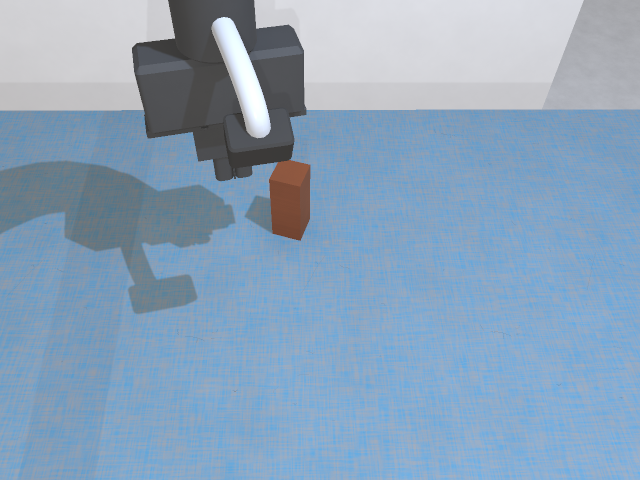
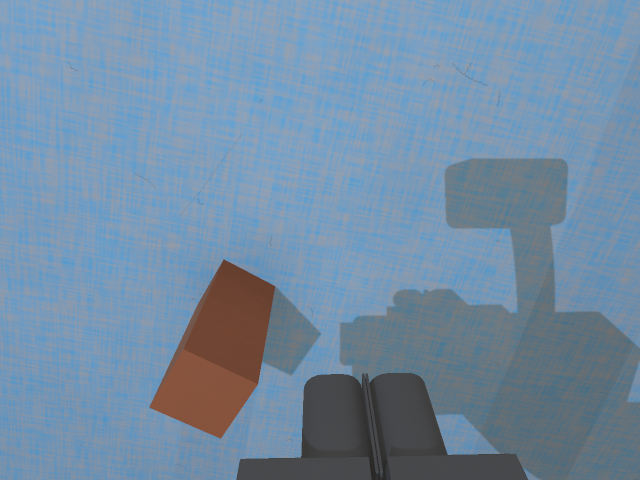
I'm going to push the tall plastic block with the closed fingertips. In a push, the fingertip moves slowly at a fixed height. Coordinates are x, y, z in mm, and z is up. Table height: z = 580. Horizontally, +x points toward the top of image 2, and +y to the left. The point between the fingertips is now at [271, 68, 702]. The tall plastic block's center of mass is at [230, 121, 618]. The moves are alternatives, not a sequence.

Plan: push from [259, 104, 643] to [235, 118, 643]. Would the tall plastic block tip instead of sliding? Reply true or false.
true

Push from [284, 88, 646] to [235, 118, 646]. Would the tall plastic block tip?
Yes.

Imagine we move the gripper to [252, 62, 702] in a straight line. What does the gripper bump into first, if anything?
Nothing

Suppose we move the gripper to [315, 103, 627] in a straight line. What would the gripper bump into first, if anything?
Nothing
